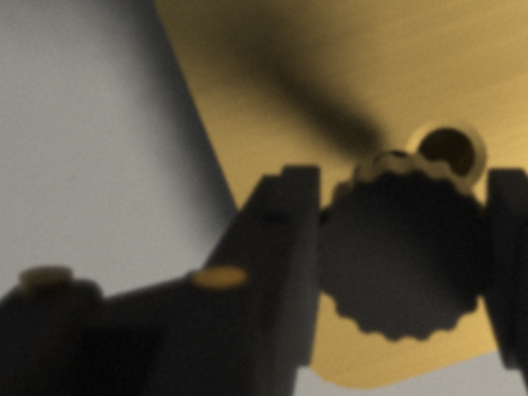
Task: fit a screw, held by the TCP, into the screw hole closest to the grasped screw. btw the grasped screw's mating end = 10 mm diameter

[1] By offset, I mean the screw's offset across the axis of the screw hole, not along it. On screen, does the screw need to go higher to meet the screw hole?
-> Yes
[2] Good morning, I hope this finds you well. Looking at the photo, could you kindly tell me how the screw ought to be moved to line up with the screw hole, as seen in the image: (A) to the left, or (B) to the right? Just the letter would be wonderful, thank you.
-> B
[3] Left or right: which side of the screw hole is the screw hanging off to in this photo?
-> left
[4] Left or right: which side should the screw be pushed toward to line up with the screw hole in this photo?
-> right
